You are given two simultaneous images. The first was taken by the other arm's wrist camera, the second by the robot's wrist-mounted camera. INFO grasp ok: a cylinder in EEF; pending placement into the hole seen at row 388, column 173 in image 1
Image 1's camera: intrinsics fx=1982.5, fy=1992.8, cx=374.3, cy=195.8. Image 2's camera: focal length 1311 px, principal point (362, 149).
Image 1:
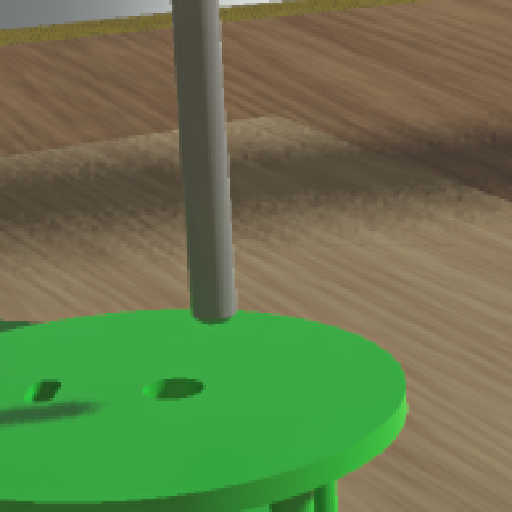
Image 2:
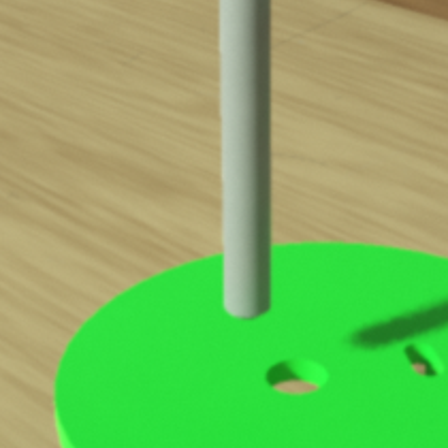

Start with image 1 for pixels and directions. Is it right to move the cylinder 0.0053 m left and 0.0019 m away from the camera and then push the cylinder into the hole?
Yes. It's already straight, so go ahead.

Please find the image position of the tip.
(214, 319)

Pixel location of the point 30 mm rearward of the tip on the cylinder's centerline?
(198, 66)

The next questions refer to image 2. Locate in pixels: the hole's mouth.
(296, 376)

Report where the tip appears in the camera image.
(248, 311)

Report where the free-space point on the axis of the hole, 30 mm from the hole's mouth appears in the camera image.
(298, 141)

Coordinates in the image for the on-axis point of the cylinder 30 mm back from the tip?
(245, 65)

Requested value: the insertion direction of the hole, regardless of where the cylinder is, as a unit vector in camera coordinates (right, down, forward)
[-0.03, 0.92, 0.39]

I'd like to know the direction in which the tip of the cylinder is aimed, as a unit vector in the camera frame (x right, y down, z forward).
[-0.03, 0.92, 0.39]

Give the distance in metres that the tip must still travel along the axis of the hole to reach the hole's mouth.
0.0088 m

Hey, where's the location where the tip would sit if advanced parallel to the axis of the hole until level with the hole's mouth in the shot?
(248, 377)

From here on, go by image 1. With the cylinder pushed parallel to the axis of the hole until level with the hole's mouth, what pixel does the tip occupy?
(218, 390)
